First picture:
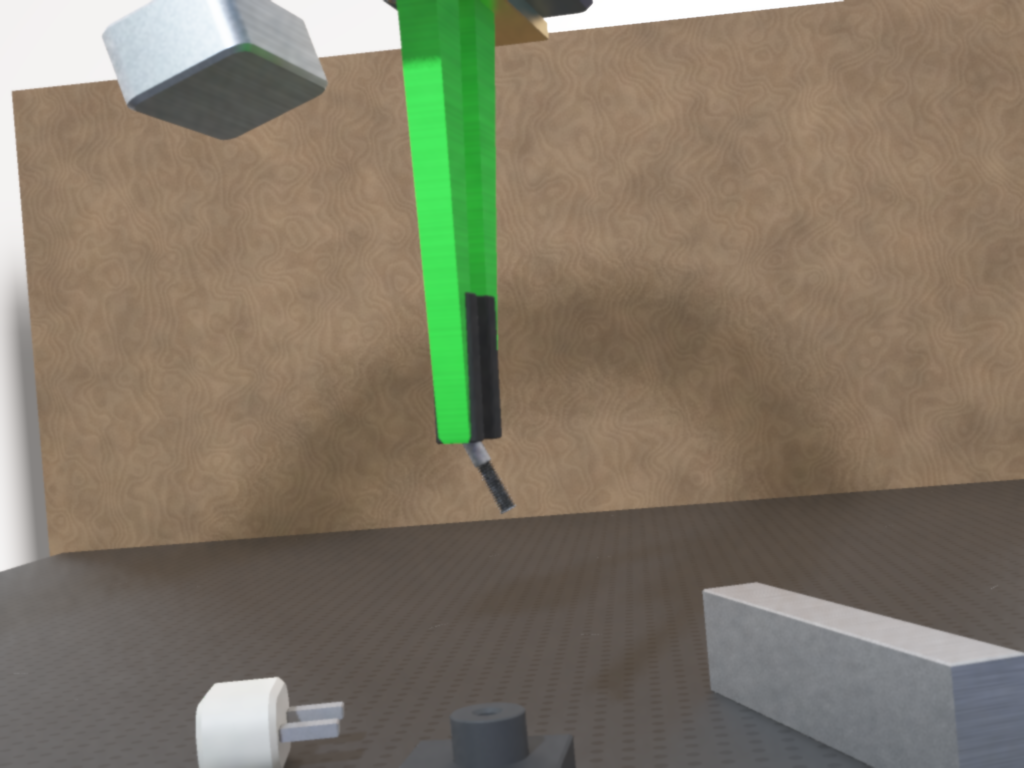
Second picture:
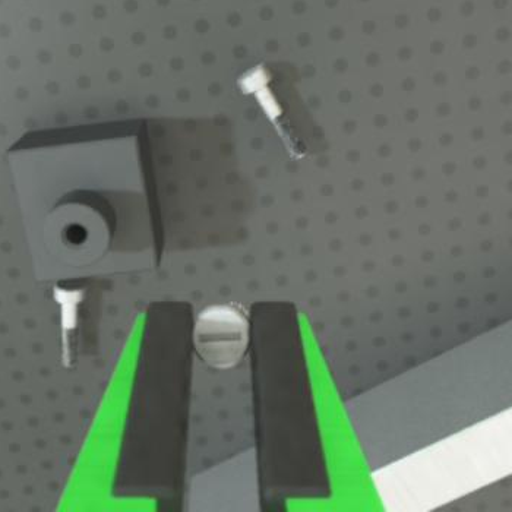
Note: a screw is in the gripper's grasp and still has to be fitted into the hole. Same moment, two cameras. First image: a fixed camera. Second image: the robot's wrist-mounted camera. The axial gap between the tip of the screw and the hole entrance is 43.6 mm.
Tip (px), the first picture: (508, 509)
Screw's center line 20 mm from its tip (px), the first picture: (472, 444)
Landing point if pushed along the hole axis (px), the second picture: (232, 227)
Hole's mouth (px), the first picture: (487, 711)
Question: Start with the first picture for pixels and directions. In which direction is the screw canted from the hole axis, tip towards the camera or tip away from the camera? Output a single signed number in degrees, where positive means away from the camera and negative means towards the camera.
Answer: -1.5
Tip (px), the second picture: (235, 314)
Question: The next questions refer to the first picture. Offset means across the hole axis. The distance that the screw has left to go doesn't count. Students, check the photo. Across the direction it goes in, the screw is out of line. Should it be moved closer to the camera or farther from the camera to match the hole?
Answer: Closer
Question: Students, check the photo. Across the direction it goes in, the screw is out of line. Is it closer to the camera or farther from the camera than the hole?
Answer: Farther
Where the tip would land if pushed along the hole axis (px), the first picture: (522, 673)
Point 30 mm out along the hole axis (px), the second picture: (46, 292)
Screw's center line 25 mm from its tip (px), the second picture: (222, 333)
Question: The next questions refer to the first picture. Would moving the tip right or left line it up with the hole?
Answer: Left
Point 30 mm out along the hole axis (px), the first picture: (476, 585)
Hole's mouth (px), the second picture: (75, 236)
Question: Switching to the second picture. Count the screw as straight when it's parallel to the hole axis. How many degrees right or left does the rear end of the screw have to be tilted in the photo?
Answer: 11.1° right.
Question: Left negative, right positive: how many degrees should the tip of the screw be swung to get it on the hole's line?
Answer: -11.1°
